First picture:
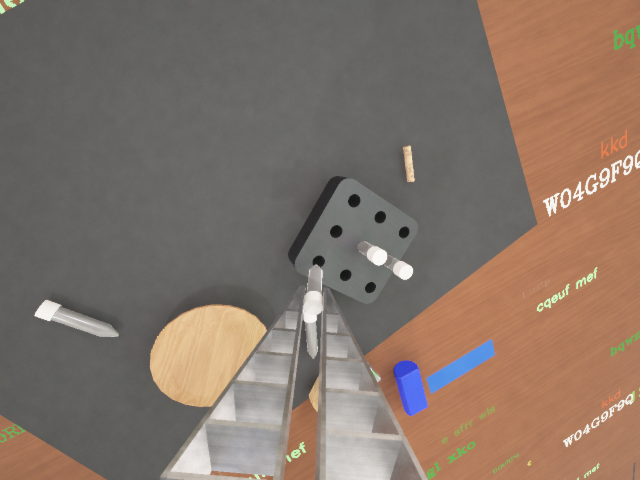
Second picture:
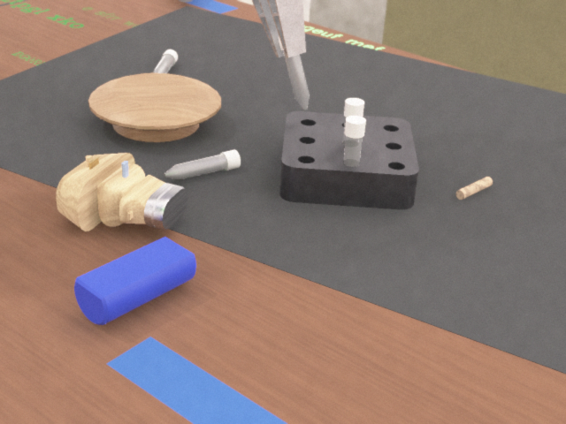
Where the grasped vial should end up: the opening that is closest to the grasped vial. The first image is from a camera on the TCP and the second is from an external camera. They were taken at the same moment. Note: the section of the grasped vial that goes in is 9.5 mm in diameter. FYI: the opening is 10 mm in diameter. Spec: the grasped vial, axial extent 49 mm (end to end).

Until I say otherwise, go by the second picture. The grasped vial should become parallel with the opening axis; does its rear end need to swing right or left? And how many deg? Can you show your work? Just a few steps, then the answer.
Tip at [305, 109]
30 mm back along its center line: [293, 63]
If it were straight, that would be at [308, 64]
The difference has a component of 14.9 px left
At about 1.61 px/mm, that's 14.9 / 1.61 = 9.3 mm
Its rear end leans asin(9.3 / 30) = 18° that way, so its tip points right
Answer: right, 18°
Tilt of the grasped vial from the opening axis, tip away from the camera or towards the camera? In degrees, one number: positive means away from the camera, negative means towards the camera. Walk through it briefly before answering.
If it were straight, the grasped vial would be seen about 67° from end-on
It's seen about 79° from end-on
Its rear end leans 79 - 67 = 12° away from the camera, so its tip points towards the camera
Answer: -12
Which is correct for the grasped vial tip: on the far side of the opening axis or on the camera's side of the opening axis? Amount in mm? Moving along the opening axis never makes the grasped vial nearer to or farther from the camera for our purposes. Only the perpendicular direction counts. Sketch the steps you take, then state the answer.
The second picture: tip at [305, 109], opening at [308, 122]
The first picture: tip at [316, 265], opening at [318, 261]
Let g be the gap along the axis, d the offset away from the second picture's camera, and s the offset to the right in the second picture
s ≈ -2.4 mm
In the second picture it looks 8.1 mm out along the axis: 0.91 g + 0.41 d = 8.1
In the first picture it looks 1.0 mm out along the axis: 0.45 g - 0.85 d - 0.28 s = 1.0
Solving: g = 7.3 mm, d = 3.5 mm
Answer: far side, 3.5 mm
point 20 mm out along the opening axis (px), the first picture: [327, 271]
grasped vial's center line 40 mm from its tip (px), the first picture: [313, 298]
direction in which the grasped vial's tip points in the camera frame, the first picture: [0.04, -0.43, 0.90]
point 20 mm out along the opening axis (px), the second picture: [310, 93]
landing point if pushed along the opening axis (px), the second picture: [304, 120]
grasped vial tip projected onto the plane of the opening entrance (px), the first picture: [313, 262]
